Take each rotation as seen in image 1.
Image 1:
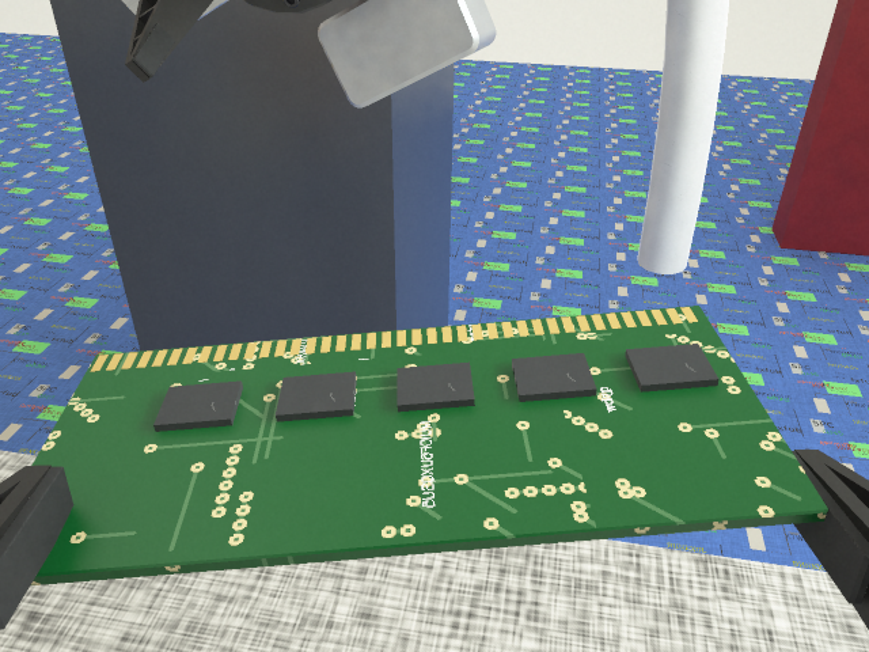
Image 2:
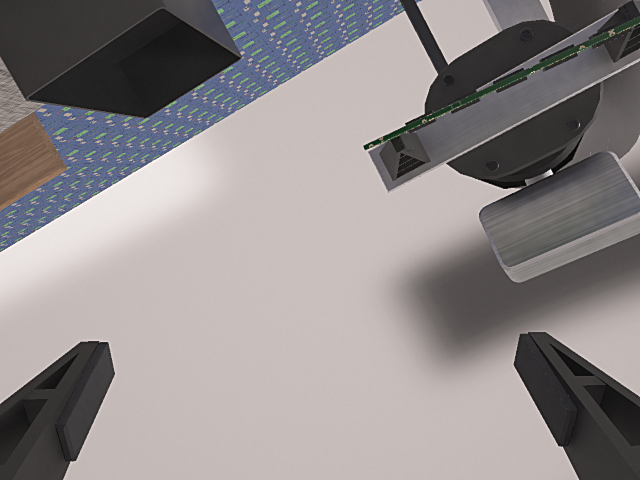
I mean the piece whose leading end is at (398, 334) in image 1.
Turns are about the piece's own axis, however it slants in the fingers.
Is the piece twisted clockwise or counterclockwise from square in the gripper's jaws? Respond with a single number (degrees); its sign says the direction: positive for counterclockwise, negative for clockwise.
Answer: 5
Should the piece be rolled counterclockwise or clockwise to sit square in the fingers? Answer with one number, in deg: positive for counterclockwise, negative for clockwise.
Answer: -5
